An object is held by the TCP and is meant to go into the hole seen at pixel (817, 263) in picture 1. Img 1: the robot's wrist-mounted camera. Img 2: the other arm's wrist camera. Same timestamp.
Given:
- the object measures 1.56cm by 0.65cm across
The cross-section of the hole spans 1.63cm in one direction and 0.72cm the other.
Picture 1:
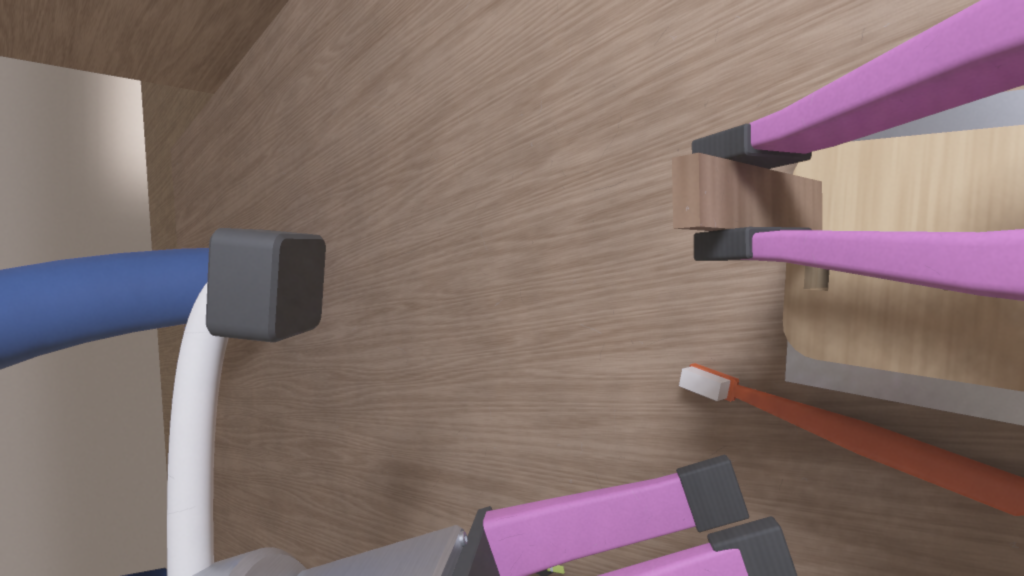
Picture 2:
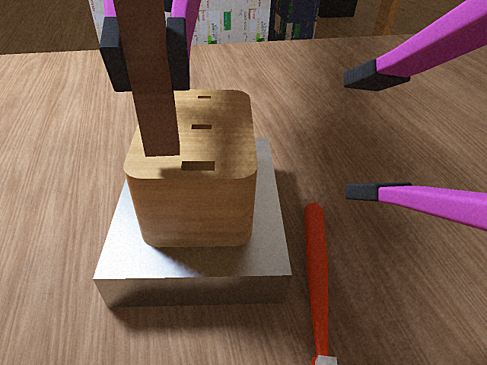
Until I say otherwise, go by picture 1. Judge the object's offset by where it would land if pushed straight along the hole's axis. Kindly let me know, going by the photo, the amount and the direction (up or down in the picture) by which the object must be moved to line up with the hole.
Down, 15.8 mm

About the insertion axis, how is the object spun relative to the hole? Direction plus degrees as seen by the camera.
CCW 4°

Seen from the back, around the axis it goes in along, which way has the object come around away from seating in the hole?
Counterclockwise

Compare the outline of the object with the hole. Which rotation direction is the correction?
Clockwise
